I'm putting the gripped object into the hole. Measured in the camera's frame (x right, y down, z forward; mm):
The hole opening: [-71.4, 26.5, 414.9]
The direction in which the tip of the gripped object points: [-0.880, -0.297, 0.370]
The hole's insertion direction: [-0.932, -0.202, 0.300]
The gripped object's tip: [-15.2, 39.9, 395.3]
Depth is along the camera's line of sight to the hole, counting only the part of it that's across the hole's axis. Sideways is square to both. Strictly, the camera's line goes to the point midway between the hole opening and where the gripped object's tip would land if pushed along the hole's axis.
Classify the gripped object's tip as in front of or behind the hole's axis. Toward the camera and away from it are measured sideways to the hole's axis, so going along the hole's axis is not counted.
in front
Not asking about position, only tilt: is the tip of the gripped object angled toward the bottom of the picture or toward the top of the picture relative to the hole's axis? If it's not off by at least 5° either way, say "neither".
up
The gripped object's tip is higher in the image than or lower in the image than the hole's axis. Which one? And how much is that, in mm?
lower, 1.3 mm
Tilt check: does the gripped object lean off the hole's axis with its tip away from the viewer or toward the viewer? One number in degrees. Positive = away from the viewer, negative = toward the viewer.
+4
